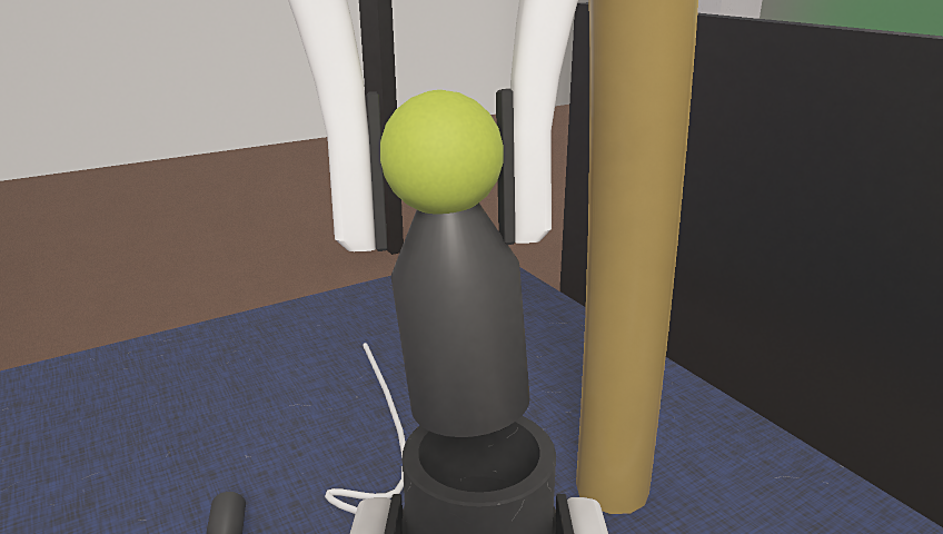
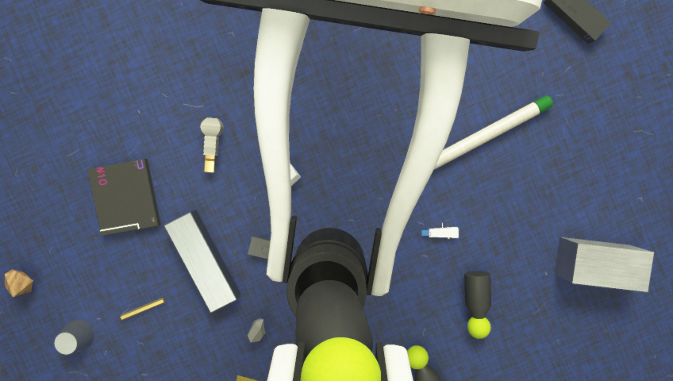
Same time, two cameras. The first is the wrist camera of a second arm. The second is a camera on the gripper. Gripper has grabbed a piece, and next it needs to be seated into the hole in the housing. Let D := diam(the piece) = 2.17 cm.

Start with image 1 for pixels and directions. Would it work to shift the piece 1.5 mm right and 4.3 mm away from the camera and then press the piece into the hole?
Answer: No. That move goes the wrong way. Tilt the piece's rear end 5° right, pivoting on its leading end. Move the piece 1.5 mm right and 4.3 mm towards the camera. Then guide it straight in.

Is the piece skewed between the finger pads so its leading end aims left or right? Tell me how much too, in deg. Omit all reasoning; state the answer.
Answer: 5° right
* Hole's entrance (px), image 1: (479,450)
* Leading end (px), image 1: (470,403)
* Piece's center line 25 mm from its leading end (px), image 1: (456,278)
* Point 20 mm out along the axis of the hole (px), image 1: (479,354)
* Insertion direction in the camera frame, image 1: [0.00, 0.92, 0.40]
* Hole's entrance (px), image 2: (326,292)
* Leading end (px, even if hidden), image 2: (328,311)
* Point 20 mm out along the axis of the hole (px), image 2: (324,310)
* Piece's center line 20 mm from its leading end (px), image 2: (333,335)
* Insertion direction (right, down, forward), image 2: [0.00, -0.08, 1.00]
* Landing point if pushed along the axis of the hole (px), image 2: (329,304)
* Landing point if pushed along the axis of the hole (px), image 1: (470,435)
